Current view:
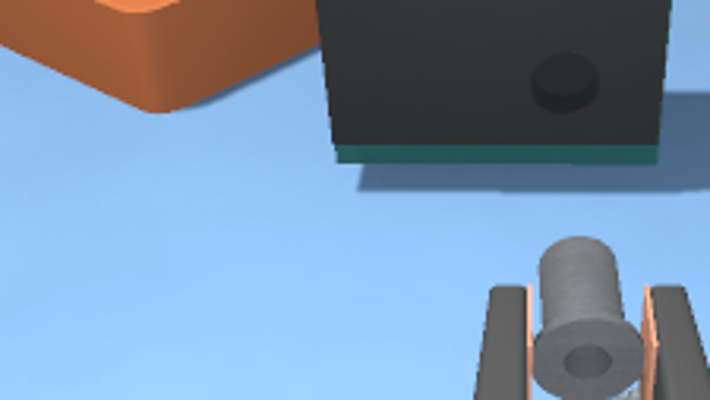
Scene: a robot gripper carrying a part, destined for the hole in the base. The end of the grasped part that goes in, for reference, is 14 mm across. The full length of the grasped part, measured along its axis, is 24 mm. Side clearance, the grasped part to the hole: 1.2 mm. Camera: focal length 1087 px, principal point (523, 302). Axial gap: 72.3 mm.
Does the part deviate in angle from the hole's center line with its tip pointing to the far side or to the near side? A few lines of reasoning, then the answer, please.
Tip at (577, 266)
20 mm back along its center line: (585, 344)
If it were straight, that would be at (582, 338)
The difference has a component of 5.7 px to the far side
At about 4.63 px/mm, that's 5.7 / 4.63 = 1.2 mm
Its back end leans asin(1.2 / 20) = 3° that way, so its tip points to the near side
Answer: near side

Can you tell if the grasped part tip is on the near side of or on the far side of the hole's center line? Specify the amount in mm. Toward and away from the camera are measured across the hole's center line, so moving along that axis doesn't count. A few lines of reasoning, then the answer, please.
Tip at (577, 266), hole at (565, 85)
Gap along the axis ≈ 72.3 mm
Pushed straight in, it lands at (565, 82)
Its miss has a component of 3.0 px to the near side
Scale that way ≈ 3.93 px/mm
Offset = 3.0 / 3.93 = 0.8 mm
Answer: 0.8 mm to the near side

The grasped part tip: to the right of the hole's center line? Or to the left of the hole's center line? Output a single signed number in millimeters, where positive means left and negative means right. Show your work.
Tip at (577, 266), hole at (565, 85)
Gap along the axis ≈ 72.3 mm
Pushed straight in, it lands at (565, 82)
Its miss has a component of 0.3 px right
Scale that way ≈ 4.33 px/mm
Offset = 0.3 / 4.33 = 0.1 mm
Answer: -0.1

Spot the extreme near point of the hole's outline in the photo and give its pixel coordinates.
(563, 52)

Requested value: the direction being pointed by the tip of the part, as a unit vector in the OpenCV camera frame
[-0.03, -0.66, 0.75]
